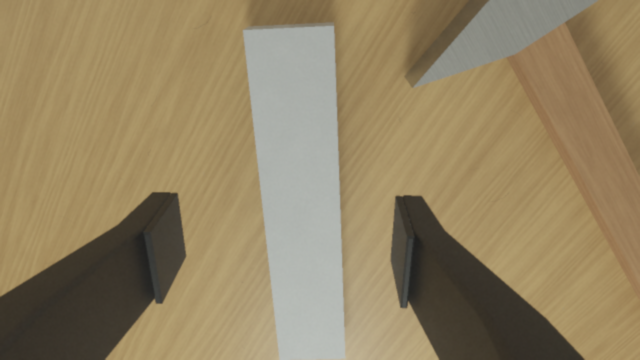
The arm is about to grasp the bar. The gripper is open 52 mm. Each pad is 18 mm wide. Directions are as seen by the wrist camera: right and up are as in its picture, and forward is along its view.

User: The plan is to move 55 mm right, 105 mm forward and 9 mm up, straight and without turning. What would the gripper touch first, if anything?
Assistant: Nothing

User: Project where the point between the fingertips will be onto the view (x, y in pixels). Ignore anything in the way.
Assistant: [419, 185]

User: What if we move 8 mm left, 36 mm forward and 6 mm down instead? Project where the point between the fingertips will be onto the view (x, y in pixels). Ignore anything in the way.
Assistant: [271, 233]

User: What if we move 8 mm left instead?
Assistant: [256, 226]

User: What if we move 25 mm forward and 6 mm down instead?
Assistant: [293, 239]
